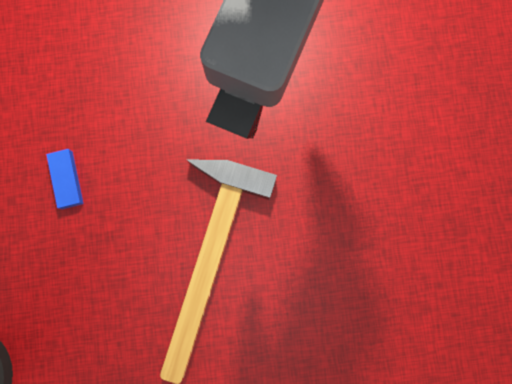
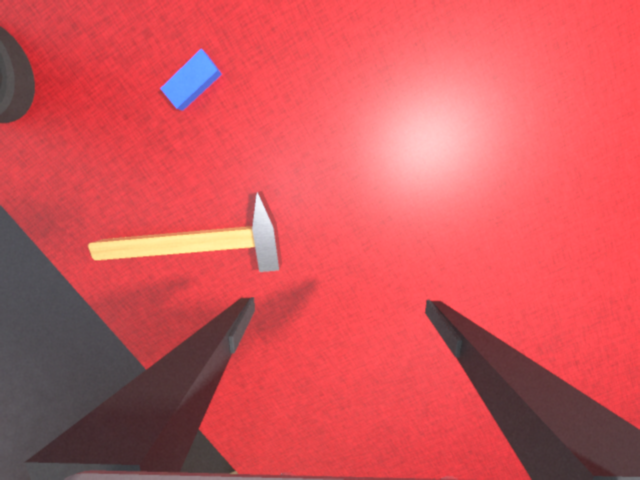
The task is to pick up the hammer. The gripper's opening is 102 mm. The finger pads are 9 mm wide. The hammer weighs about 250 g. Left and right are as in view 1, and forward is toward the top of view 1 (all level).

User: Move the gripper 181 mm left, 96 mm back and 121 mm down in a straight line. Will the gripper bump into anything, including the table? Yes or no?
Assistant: No
